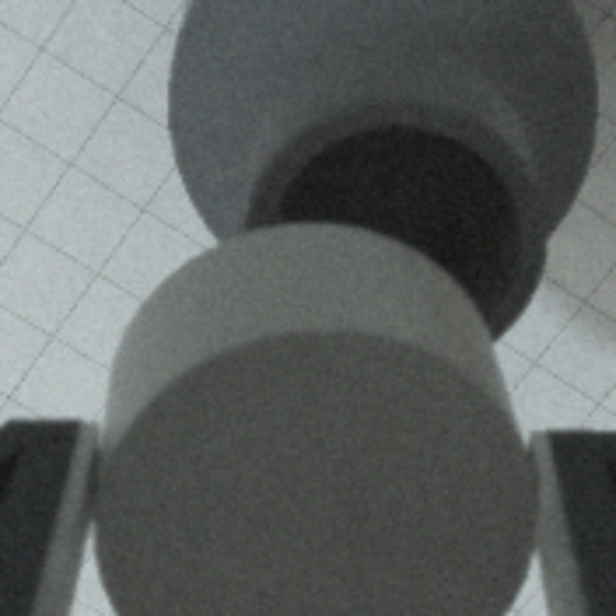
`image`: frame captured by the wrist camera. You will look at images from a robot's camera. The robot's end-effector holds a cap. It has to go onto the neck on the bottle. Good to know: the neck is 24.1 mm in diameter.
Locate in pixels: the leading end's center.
(305, 402)

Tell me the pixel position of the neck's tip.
(396, 244)

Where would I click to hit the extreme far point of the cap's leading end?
(313, 569)

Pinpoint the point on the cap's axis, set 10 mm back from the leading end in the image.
(313, 475)

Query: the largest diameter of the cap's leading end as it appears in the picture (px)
392

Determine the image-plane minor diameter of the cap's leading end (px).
345

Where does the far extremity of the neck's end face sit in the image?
(400, 375)

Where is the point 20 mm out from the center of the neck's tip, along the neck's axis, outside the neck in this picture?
(407, 362)

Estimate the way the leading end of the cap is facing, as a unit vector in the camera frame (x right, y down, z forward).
[-0.10, -0.35, 0.93]

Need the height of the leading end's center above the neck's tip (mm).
14.6

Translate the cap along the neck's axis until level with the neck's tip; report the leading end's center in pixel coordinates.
(307, 314)

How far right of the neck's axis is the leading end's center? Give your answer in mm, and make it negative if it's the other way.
-7.2

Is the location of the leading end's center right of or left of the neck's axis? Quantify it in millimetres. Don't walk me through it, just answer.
7.2 mm left

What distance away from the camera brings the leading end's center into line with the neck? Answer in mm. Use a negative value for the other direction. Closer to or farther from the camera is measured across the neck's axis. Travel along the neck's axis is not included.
-5.7

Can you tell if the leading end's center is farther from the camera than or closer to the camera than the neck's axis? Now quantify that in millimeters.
5.7 mm farther

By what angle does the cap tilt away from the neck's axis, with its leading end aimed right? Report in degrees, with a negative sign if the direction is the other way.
-3.4
